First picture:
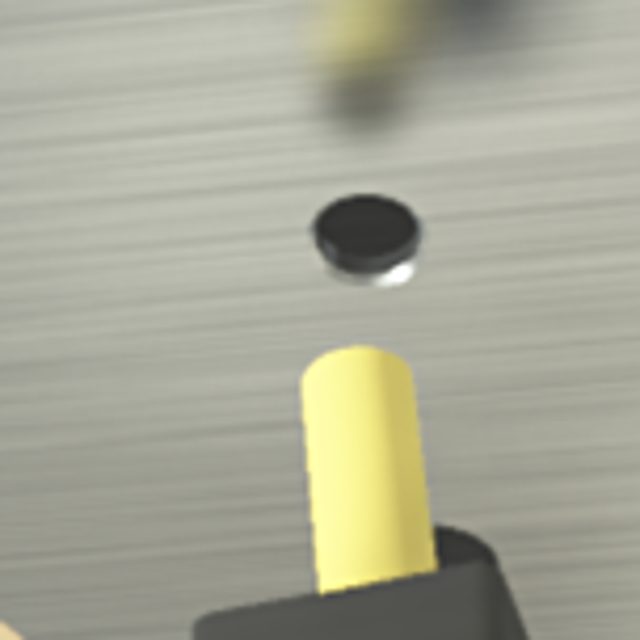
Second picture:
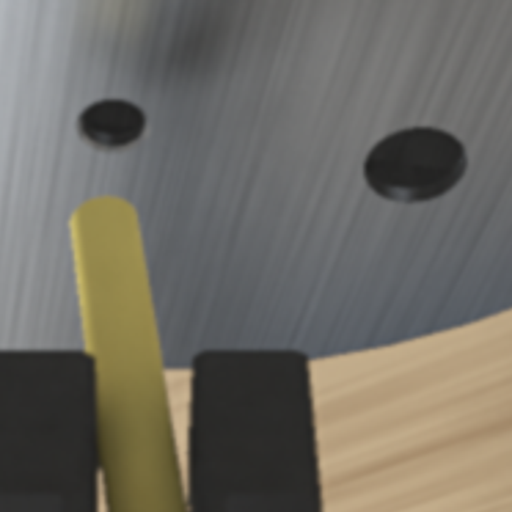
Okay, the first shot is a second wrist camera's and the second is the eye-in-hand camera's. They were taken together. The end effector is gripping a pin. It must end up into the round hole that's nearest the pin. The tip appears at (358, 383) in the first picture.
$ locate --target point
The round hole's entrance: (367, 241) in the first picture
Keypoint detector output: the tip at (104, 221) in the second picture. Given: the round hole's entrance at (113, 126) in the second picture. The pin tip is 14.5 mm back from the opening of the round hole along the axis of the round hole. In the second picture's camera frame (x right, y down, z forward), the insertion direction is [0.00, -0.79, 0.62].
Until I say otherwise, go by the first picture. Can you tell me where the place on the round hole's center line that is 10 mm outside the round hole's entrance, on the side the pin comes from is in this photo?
(366, 343)
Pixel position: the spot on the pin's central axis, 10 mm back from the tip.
(371, 509)
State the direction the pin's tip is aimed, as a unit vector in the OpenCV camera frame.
[-0.09, -0.84, 0.54]
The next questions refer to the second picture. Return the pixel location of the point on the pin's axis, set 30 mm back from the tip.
(137, 448)
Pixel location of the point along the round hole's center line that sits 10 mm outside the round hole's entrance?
(112, 189)
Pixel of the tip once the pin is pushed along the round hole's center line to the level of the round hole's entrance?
(106, 127)
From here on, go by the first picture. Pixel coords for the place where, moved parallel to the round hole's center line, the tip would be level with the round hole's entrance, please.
(360, 233)
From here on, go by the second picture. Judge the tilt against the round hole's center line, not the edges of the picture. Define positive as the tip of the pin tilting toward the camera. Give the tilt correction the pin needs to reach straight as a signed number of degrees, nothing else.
4
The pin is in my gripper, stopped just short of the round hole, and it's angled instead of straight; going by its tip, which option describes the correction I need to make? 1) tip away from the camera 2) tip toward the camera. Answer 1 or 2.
2
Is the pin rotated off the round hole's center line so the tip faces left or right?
Left
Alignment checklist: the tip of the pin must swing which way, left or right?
right
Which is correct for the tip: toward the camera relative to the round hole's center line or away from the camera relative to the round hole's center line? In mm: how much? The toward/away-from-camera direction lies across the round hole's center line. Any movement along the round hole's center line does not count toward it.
Away, 0.3 mm
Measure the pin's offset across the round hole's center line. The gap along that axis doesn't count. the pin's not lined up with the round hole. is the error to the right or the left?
to the left
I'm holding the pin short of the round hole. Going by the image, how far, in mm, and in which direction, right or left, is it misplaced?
0.8 mm, left
